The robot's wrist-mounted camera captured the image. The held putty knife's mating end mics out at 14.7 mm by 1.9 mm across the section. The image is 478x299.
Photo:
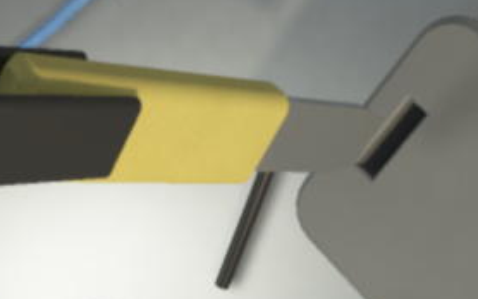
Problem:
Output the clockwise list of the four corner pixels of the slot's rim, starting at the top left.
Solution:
(408, 97), (426, 113), (371, 179), (355, 163)

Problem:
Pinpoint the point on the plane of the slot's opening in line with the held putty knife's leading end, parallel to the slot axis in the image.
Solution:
(389, 139)

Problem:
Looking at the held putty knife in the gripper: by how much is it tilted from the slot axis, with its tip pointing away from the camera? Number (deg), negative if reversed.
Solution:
-5

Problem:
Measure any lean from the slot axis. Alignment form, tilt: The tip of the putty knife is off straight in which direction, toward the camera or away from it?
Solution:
The tip is off straight by 5° toward the camera.

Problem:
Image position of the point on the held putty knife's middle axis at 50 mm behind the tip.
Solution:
(188, 129)

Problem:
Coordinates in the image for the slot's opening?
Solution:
(389, 139)

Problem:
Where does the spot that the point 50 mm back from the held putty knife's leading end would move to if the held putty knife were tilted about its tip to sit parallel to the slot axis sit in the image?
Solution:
(210, 147)

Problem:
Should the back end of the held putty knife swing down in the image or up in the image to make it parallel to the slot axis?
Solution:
down

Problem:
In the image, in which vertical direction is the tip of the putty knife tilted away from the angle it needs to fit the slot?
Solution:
Down

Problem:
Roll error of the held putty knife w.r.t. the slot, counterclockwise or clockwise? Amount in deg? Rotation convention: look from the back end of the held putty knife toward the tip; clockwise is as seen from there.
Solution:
counterclockwise, 7°

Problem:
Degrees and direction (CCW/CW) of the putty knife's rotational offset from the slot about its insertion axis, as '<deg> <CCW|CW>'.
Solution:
7 CCW

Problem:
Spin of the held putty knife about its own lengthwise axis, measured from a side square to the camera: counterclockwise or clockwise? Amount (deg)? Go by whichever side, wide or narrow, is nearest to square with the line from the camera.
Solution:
clockwise, 32°

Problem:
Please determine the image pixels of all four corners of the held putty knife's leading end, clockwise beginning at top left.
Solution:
(380, 115), (383, 118), (354, 164), (351, 161)

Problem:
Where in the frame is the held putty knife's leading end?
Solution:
(367, 140)
